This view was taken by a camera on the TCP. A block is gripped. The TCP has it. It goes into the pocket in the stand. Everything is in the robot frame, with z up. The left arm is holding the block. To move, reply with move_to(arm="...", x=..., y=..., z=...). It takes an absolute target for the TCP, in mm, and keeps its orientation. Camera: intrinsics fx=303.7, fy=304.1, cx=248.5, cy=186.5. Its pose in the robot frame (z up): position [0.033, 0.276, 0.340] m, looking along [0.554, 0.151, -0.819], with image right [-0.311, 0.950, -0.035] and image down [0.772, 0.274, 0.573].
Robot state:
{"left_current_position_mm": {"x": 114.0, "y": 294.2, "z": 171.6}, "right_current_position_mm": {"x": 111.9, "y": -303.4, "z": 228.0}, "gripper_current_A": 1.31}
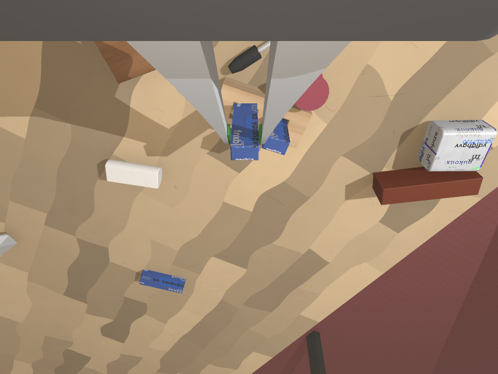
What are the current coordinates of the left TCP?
{"x": 114.0, "y": 294.2, "z": 171.6}
